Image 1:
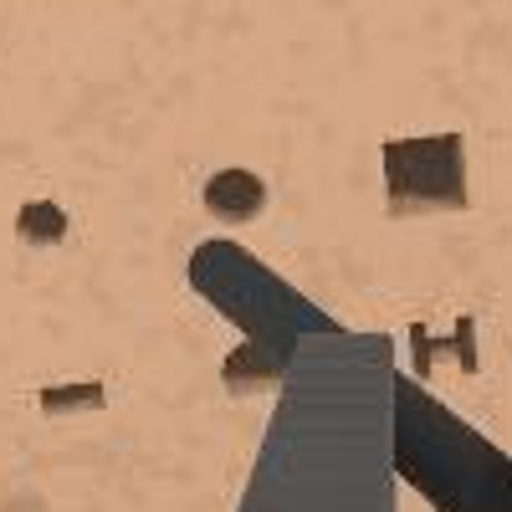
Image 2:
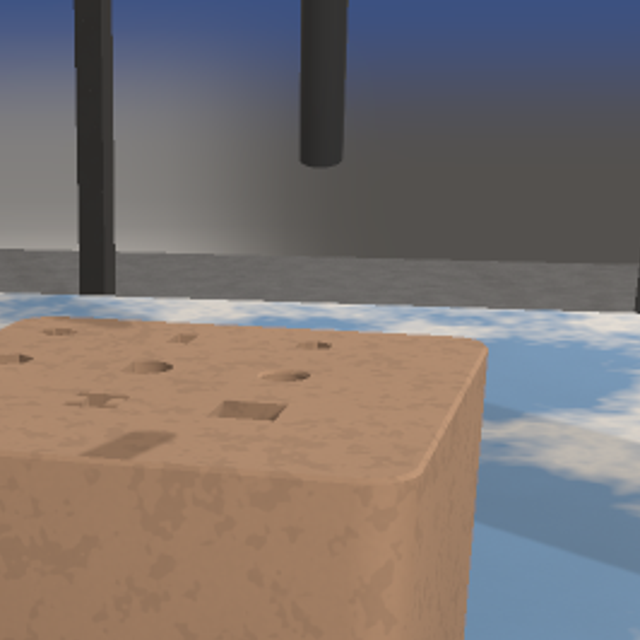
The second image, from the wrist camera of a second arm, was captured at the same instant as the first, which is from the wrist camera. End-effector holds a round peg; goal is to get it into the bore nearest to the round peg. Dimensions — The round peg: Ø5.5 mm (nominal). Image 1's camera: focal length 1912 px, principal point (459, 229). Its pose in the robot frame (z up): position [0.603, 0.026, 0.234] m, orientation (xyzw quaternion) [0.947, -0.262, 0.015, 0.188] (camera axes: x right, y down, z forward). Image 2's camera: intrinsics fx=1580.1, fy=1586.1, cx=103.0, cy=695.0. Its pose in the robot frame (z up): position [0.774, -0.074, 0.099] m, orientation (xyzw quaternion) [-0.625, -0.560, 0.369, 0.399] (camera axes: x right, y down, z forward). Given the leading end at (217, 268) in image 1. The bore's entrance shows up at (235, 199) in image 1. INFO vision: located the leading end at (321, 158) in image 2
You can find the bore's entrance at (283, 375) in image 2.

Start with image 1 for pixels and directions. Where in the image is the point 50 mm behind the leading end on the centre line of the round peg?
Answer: (465, 476)

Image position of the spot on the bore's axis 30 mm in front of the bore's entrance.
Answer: (241, 317)

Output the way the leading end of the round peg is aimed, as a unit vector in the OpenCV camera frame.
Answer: [-0.42, -0.25, 0.87]

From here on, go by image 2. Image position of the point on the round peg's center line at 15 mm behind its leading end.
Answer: (323, 35)

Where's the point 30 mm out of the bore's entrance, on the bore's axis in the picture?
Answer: (291, 132)

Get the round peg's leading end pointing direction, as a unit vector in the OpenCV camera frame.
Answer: [0.07, 0.74, 0.67]

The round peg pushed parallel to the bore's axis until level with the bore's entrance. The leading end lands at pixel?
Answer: (312, 374)

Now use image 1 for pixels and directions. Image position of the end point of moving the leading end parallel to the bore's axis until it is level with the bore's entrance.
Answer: (215, 168)

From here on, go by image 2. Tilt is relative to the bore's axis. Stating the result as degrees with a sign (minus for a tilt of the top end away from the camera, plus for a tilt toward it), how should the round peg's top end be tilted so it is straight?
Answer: -18.4°

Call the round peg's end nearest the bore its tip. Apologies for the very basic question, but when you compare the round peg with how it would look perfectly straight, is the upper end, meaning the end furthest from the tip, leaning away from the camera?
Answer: No

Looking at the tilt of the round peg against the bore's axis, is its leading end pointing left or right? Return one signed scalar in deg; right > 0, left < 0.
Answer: 1.1

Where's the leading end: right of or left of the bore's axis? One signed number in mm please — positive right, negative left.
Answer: 4

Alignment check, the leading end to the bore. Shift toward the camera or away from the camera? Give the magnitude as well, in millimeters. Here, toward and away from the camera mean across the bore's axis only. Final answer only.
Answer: Toward, 1 mm
